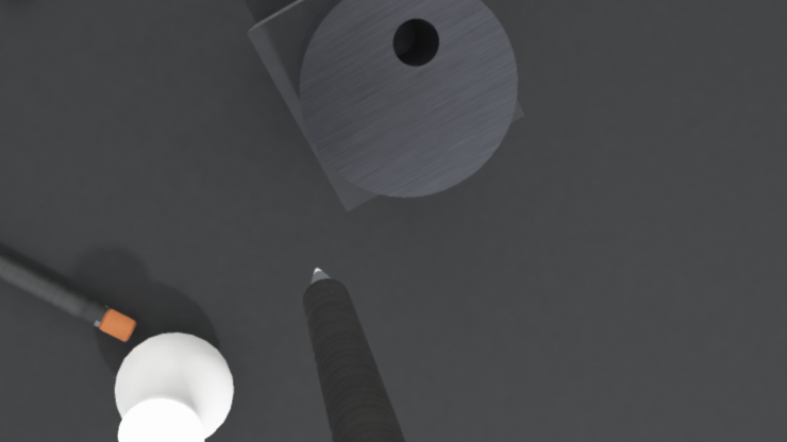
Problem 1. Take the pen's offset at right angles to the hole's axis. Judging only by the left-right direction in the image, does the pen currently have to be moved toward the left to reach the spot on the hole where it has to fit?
No

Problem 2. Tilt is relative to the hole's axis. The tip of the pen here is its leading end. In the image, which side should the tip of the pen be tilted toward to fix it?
Right

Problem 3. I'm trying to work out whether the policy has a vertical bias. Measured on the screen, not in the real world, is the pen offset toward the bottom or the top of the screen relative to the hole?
Bottom

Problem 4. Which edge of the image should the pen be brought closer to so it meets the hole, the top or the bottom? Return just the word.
top

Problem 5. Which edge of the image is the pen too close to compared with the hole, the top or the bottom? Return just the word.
bottom
